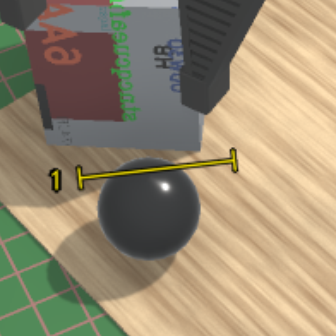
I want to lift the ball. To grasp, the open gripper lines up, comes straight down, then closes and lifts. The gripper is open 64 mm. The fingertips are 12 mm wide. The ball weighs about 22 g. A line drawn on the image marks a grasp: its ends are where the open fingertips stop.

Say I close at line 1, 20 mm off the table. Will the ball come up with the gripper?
No.
